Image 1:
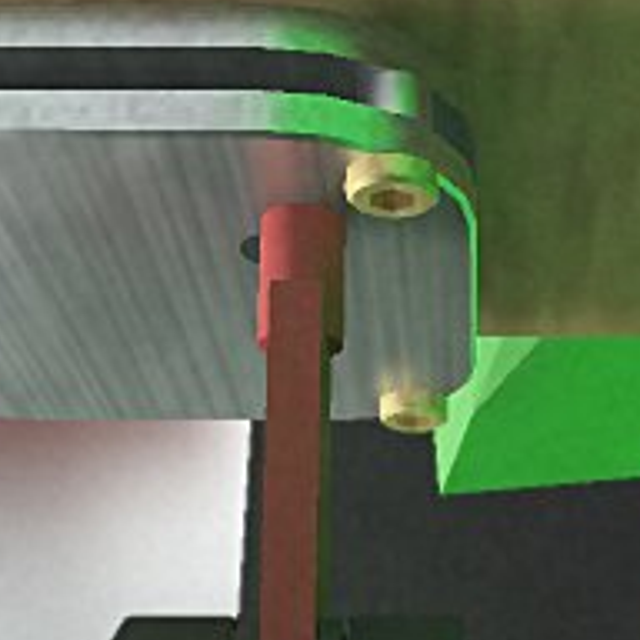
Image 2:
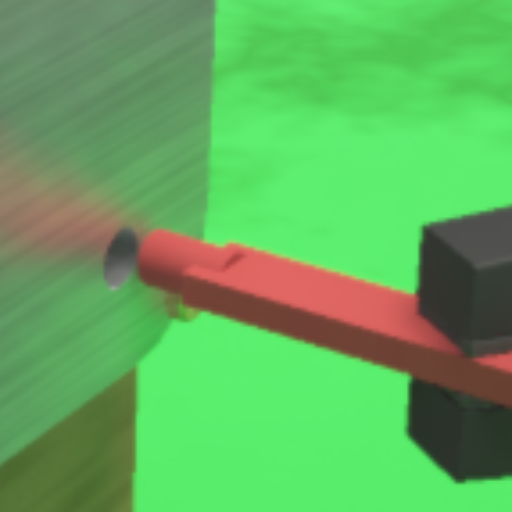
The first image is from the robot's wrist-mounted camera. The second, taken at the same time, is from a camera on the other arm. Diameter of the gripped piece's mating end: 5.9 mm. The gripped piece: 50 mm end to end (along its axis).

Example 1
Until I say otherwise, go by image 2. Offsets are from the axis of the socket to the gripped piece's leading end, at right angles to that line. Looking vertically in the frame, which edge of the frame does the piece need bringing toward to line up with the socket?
The bottom edge

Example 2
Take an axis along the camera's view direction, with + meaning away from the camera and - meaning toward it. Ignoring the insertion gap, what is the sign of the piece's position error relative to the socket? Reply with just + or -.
+

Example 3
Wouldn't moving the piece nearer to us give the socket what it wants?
Yes
